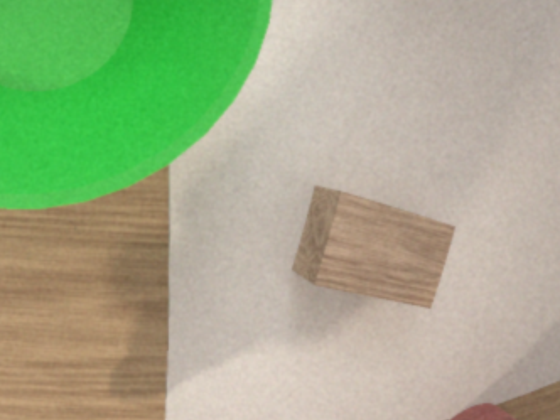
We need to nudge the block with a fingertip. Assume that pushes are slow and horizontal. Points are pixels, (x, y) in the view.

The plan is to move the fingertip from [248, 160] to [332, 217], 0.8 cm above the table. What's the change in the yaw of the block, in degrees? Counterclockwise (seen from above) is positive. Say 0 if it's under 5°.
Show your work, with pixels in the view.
In the view, it goes mostly right.
The center of mass is at [376, 248].
The push's line passes through the center of mass.
Pushing right, through the center of mass, slides it with almost no turn.
Answer: 0
